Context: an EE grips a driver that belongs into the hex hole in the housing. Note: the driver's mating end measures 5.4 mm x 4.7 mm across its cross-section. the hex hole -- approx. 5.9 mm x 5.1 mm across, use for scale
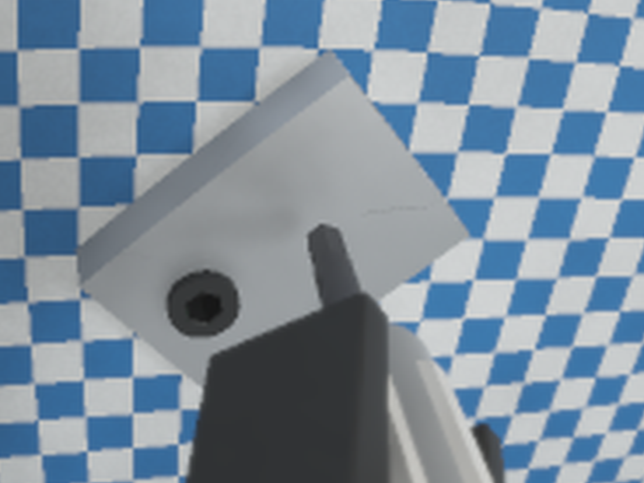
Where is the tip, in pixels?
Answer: (323, 239)
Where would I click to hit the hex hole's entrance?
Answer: (204, 309)
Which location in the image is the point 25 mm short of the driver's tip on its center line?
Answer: (348, 322)
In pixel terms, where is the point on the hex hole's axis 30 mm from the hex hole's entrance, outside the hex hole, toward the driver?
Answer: (241, 448)
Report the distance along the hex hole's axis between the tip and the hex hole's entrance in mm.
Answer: 4.7 mm
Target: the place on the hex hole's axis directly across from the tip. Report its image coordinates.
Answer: (209, 328)
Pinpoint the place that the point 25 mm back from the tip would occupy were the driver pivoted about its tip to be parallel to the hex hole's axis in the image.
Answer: (374, 349)
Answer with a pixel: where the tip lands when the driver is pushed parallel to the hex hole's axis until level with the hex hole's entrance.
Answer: (315, 222)
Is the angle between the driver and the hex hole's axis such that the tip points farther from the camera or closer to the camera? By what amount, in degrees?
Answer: 12° farther
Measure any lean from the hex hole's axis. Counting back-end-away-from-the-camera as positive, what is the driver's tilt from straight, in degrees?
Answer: -12 degrees
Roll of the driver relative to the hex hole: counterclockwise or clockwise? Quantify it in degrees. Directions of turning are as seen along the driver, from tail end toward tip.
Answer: Hard to tell from this view: probably between 14° clockwise and 15° counterclockwise. A closer look or another angle would help.
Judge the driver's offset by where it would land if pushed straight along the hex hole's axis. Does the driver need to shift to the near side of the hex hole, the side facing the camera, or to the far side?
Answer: far
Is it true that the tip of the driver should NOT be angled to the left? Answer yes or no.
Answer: no
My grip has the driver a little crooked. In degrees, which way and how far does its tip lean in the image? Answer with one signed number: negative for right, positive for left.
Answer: -5°
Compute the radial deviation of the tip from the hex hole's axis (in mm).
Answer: 21.4
